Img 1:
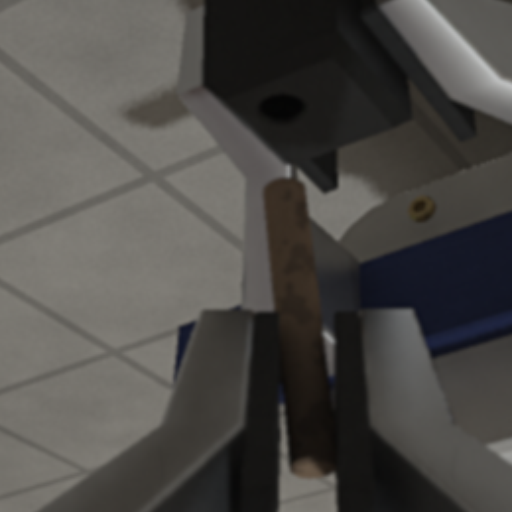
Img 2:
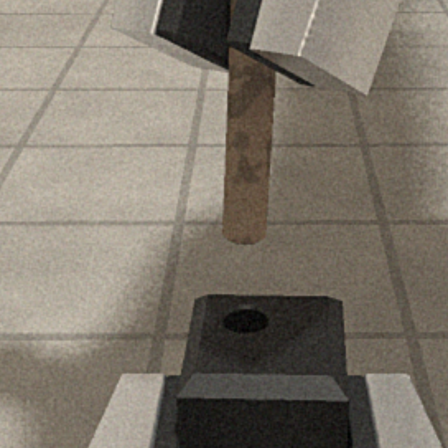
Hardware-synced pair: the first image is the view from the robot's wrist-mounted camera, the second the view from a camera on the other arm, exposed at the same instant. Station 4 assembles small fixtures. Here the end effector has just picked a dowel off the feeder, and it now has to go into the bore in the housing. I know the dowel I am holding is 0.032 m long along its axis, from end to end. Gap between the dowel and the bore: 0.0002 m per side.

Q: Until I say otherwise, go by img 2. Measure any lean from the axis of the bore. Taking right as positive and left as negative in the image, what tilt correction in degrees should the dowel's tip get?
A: 3°
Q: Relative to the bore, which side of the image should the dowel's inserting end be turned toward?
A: Right
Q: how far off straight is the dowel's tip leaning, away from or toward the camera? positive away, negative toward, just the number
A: +2°
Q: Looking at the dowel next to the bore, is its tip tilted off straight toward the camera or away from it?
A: Its tip is tilted off away from the camera.
